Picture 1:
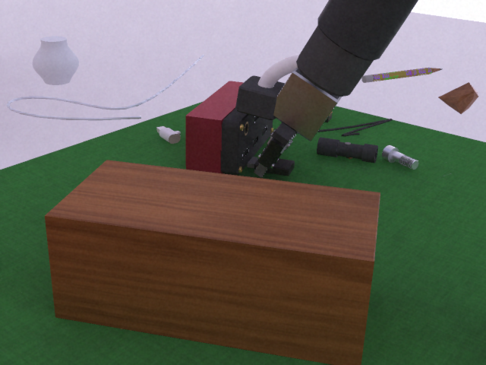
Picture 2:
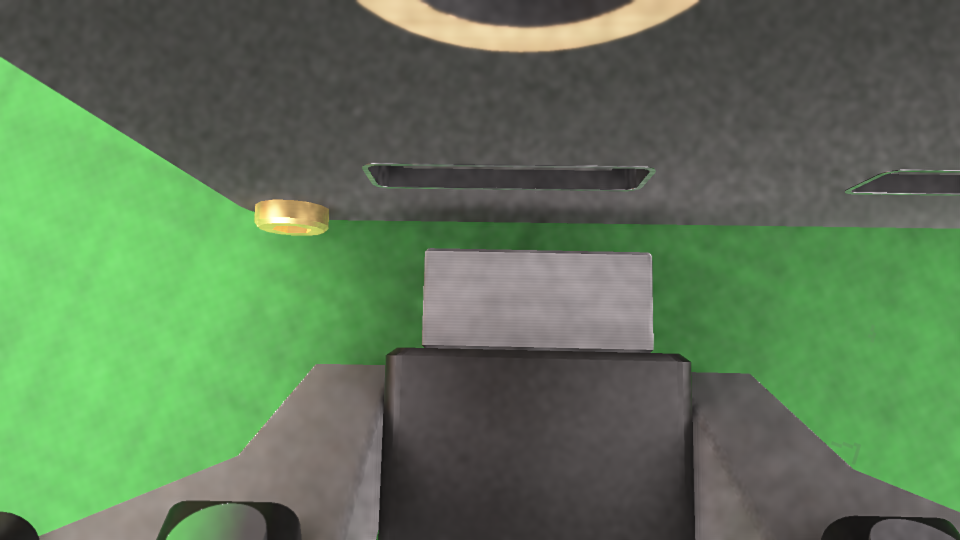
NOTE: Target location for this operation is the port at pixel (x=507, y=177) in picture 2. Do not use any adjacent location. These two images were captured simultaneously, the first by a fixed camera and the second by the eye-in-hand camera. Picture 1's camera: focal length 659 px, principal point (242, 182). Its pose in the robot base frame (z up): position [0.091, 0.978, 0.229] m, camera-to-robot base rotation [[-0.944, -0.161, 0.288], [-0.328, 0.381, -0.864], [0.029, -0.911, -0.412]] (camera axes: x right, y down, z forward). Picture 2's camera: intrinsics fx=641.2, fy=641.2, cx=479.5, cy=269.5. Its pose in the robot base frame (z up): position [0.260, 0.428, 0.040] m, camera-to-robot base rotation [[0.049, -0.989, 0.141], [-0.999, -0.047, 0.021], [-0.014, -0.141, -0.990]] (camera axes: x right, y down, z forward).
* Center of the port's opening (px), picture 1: (245, 153)
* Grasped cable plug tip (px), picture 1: (249, 161)
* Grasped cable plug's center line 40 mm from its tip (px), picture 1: (290, 168)
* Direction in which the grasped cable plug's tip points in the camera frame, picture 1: [-0.95, -0.16, 0.26]
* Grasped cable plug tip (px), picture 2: (536, 254)
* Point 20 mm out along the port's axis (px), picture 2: (504, 483)
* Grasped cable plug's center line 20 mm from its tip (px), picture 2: (533, 509)
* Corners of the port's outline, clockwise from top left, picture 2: (365, 164), (652, 168), (634, 189), (379, 186)
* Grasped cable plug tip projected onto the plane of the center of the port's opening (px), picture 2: (536, 210)
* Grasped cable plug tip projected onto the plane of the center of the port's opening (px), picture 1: (246, 161)

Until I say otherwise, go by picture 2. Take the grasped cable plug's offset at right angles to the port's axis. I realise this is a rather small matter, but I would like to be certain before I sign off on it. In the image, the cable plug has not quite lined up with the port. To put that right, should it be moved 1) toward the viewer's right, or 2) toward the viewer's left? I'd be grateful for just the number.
2

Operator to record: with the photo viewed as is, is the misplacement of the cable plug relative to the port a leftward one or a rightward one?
Rightward

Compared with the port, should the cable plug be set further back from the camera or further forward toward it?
Further forward

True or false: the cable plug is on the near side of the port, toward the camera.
False
